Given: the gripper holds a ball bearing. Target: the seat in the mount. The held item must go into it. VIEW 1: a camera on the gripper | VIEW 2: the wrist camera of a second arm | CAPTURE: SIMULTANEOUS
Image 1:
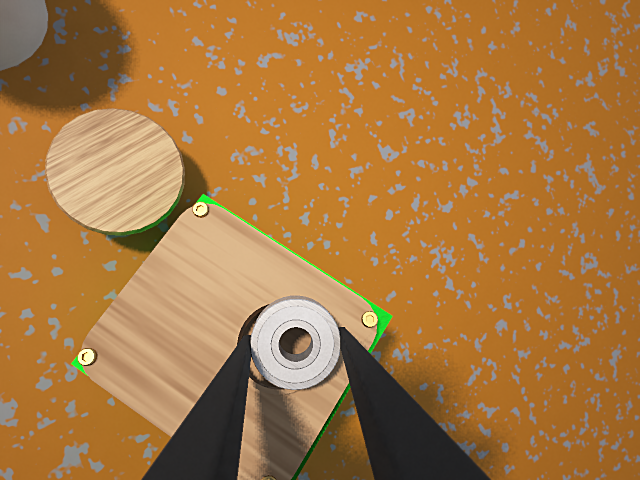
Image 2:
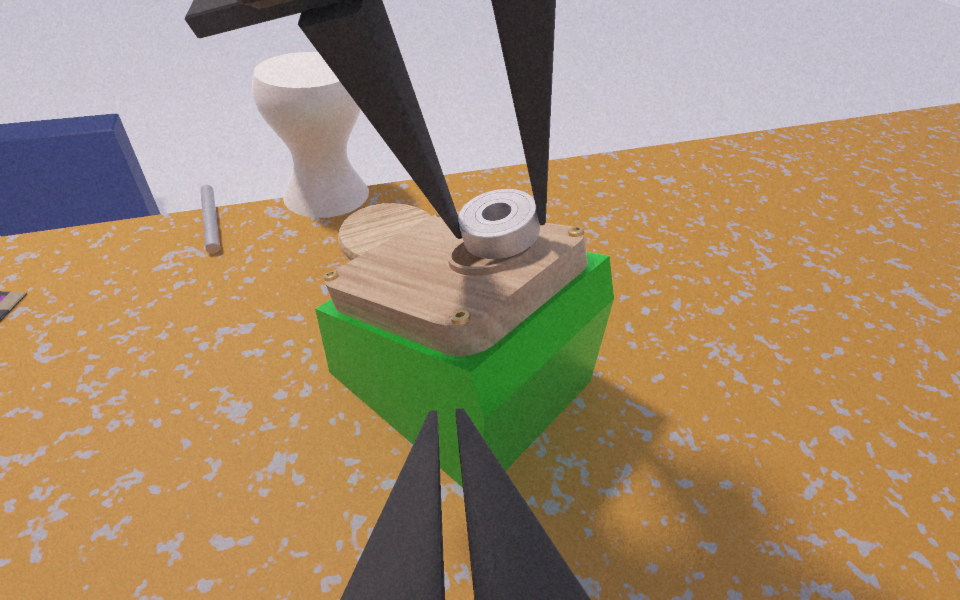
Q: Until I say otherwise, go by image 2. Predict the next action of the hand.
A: Swing the ball bearing's tail end 14° to the far side, pivoting on its leading end. Move the ball bearing 5.8 mm left and 1.0 mm to the near side. Then guide it straight in.

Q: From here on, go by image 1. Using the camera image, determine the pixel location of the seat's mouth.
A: [279, 344]

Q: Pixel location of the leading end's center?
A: [295, 338]

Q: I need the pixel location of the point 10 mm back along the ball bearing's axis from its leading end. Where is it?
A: [295, 344]

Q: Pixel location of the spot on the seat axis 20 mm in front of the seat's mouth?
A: [277, 343]

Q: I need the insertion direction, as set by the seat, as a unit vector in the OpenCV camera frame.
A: [-0.05, 0.26, 0.96]

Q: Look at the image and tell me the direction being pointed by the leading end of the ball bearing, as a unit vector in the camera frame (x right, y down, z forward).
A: [-0.08, 0.02, 1.00]

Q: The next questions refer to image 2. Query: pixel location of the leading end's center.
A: [501, 233]

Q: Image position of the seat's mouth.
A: [489, 247]

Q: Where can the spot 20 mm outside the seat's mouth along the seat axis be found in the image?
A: [478, 200]

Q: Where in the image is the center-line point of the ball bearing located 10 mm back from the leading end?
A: [496, 212]

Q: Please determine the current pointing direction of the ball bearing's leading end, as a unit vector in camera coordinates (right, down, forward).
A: [0.21, 0.70, 0.68]

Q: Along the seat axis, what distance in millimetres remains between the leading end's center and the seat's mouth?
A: 4.4 mm

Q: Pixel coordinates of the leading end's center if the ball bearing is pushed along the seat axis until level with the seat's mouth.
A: [503, 243]

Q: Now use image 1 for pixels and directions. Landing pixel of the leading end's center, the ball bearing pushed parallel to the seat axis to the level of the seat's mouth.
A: [295, 338]
